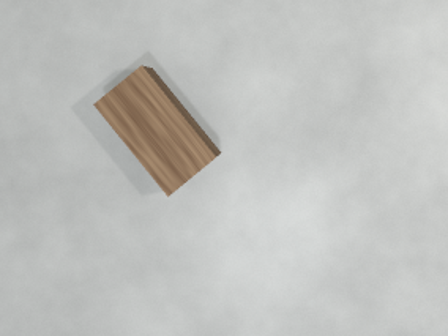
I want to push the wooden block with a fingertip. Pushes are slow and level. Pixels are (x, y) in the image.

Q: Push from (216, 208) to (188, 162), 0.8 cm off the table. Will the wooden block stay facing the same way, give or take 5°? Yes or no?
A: Yes
